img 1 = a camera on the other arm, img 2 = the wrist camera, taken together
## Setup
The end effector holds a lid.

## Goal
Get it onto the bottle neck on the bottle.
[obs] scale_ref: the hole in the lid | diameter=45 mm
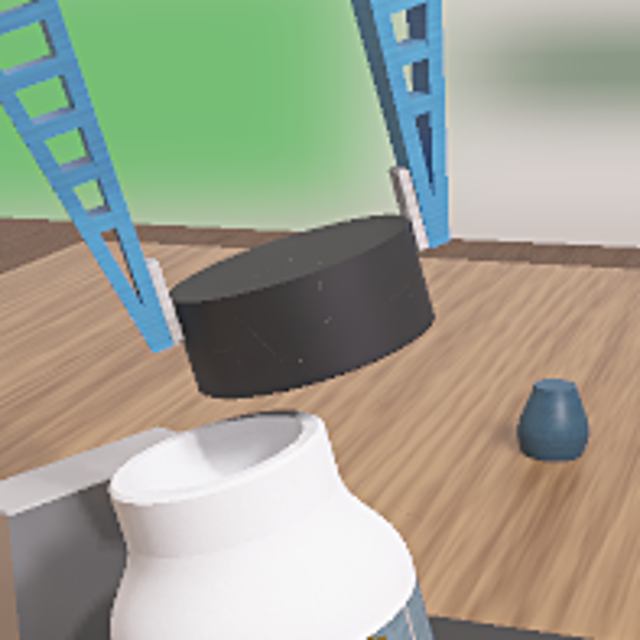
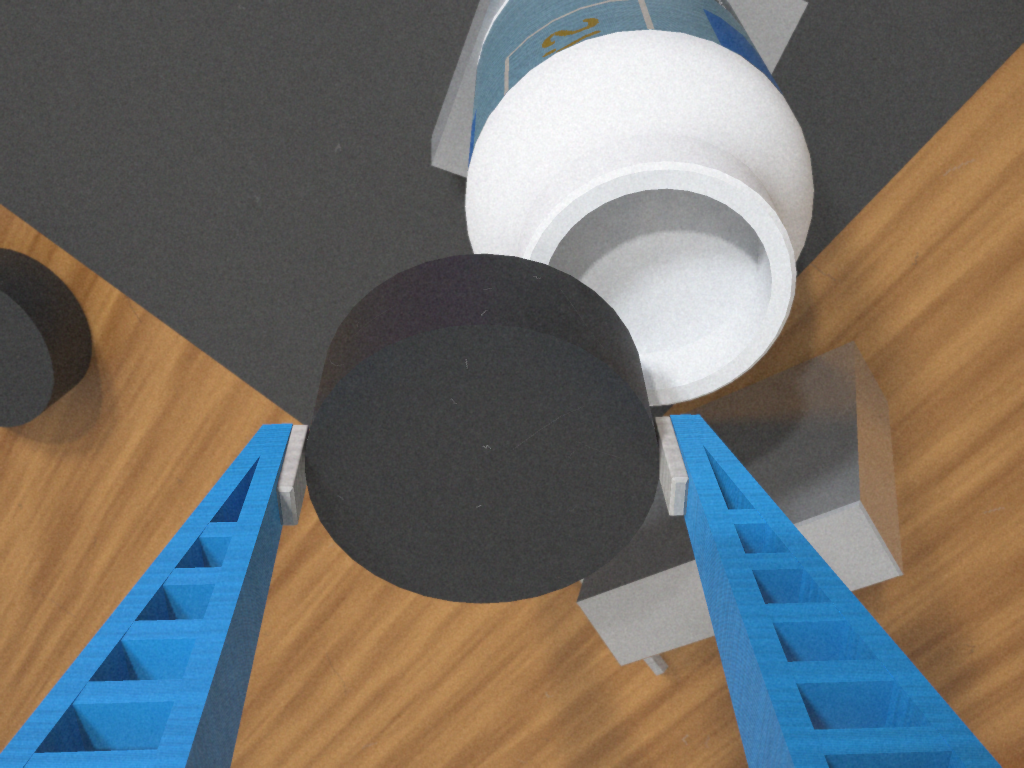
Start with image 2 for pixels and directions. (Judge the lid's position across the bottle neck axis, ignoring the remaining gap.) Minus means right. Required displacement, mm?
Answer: -28.1 mm
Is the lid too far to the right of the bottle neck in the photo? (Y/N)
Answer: N
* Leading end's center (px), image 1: (315, 351)
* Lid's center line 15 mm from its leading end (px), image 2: (483, 455)
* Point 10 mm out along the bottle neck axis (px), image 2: (663, 327)
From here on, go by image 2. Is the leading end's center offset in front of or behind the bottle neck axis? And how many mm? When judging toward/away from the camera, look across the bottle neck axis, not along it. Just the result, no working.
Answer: Behind, 10.3 mm
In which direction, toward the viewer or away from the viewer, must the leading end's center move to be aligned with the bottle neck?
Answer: Toward
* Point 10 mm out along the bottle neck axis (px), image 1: (199, 403)
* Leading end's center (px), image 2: (483, 395)
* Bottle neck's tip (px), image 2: (656, 294)
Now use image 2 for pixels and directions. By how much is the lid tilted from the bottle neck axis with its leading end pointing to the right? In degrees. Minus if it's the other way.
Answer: -1
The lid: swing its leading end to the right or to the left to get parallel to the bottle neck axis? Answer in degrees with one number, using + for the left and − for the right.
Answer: -1
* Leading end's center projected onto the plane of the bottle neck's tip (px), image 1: (327, 393)
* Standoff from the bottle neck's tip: 9.1 mm
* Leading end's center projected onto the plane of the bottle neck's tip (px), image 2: (484, 364)
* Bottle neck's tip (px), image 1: (214, 451)
